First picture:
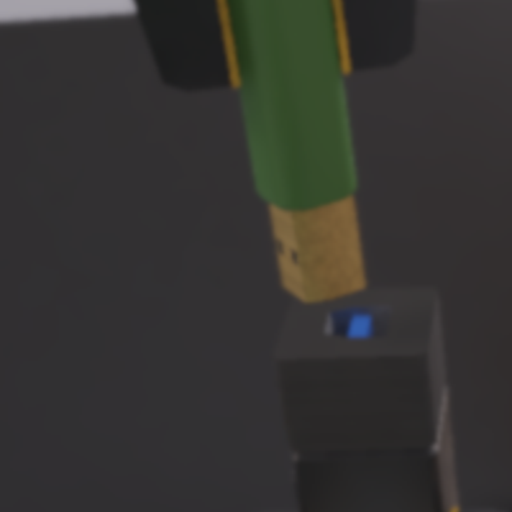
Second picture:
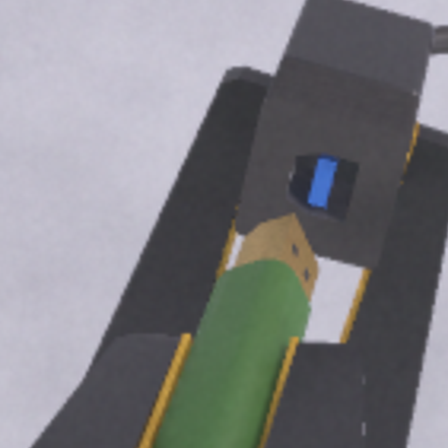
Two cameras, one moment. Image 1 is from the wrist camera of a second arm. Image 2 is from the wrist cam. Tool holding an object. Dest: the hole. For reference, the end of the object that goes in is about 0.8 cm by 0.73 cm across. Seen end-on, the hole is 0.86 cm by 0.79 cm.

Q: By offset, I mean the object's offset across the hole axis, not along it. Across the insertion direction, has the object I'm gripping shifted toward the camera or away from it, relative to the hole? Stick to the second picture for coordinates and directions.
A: It has shifted away from the camera.

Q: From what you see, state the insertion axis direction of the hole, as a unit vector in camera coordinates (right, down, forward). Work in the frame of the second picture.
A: [0.05, -0.49, 0.87]

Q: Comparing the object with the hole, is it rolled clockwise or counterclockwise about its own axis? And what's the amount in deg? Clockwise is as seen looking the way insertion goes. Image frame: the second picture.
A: counterclockwise, 36 degrees

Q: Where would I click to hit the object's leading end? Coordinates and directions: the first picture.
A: (322, 286)

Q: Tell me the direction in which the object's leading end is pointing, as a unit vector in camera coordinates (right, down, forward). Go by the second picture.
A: [0.06, -0.51, 0.86]

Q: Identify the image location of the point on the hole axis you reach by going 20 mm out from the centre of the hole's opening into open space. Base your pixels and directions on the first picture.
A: (338, 168)

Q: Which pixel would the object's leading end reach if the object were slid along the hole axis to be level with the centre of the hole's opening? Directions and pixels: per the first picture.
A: (330, 343)

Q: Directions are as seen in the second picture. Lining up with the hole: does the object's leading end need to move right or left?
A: right

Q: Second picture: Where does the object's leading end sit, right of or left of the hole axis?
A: left

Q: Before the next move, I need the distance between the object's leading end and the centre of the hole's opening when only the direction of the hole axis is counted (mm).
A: 8 mm

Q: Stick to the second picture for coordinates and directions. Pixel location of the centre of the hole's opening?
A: (321, 185)

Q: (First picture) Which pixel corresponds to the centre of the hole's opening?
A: (358, 321)

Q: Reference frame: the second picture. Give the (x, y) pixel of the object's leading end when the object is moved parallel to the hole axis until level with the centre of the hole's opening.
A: (289, 221)

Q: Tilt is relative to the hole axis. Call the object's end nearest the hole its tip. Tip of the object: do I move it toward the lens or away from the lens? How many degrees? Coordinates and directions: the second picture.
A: Away from the lens, 2°

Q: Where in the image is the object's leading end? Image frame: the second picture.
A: (280, 248)

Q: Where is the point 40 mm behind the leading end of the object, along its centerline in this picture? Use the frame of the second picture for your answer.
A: (218, 431)

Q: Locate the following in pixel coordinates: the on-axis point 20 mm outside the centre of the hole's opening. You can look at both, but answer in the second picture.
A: (299, 258)

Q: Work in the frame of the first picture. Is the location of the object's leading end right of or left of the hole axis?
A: left

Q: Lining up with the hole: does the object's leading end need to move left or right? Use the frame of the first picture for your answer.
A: right
